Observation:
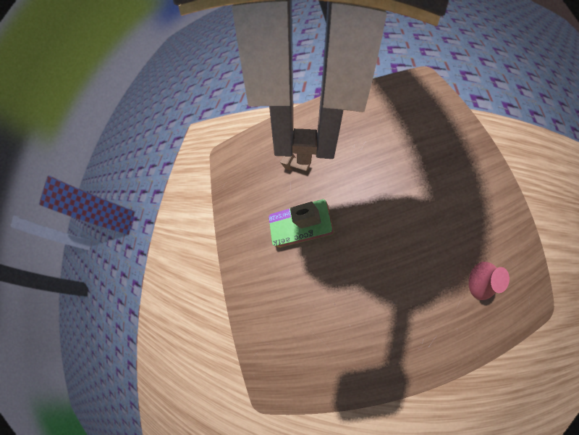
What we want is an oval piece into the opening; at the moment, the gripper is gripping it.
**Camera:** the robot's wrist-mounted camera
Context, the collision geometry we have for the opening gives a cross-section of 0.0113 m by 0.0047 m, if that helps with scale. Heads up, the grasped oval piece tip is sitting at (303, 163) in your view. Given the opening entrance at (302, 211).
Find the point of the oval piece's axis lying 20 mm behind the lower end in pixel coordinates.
(304, 146)
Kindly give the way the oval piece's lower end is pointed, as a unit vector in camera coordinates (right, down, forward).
[0.03, 0.35, 0.94]
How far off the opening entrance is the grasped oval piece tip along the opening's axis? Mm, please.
28 mm
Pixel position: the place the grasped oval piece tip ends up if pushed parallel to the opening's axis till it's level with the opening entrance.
(313, 178)
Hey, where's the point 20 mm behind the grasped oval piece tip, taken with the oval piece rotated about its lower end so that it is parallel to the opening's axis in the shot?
(295, 148)
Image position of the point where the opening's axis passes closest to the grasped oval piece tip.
(290, 200)
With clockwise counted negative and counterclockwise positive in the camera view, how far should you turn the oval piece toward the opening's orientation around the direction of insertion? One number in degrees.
+13°
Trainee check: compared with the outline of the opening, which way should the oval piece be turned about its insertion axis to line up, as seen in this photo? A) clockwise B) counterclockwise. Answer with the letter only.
B
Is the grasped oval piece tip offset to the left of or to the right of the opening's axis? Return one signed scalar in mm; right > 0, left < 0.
11
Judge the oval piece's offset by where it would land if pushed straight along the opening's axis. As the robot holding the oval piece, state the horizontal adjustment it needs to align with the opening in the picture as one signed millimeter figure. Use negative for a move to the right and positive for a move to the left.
+11 mm
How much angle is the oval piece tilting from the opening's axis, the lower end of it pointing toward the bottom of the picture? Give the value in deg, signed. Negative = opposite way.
4
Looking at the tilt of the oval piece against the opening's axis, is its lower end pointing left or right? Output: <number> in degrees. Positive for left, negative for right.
19
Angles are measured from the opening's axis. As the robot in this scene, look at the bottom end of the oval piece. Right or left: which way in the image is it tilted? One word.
left
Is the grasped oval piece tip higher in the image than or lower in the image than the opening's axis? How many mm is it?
Higher, 29 mm
